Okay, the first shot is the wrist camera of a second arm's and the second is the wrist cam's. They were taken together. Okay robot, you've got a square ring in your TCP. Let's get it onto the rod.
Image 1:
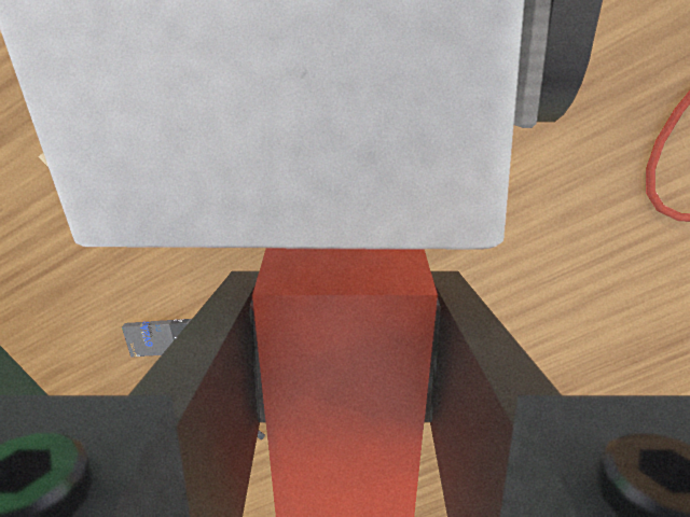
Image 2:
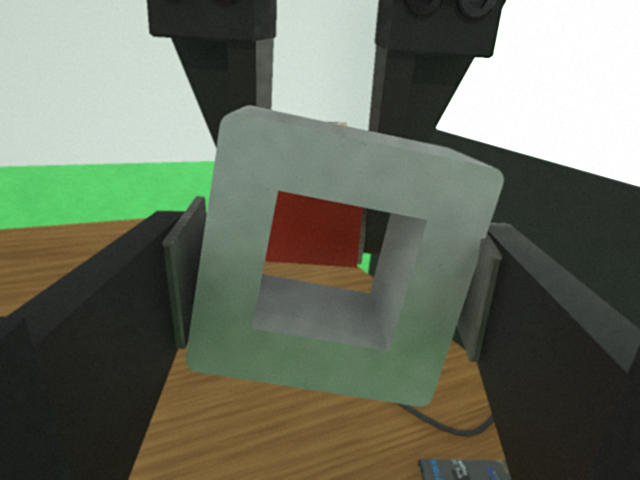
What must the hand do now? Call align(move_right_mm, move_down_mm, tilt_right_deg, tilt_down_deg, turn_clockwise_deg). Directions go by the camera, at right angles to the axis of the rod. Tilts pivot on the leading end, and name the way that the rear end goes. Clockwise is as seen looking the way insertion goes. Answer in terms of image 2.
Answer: align(-3.2, -0.1, -4, -1, -8)
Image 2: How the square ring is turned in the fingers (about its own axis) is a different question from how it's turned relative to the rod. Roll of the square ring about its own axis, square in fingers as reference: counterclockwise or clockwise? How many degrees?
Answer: 10° clockwise
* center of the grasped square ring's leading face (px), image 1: [315, 173]
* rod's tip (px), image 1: [344, 251]
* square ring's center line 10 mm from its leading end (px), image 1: [306, 78]
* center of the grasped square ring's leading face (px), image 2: [328, 232]
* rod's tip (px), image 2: [311, 217]
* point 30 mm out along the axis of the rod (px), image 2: [302, 272]
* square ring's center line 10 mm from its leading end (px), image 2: [332, 251]
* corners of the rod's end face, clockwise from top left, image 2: [263, 164], [365, 171], [357, 267], [260, 261]
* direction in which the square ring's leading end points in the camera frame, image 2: [-0.04, -0.31, 0.95]
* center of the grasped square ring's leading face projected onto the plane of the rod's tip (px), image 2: [328, 218]
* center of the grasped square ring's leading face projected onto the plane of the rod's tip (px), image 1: [317, 251]
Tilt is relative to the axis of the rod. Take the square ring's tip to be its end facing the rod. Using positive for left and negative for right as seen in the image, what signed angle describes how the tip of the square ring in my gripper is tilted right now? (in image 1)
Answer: -4°
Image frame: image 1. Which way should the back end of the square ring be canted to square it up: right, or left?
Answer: It should be canted right.
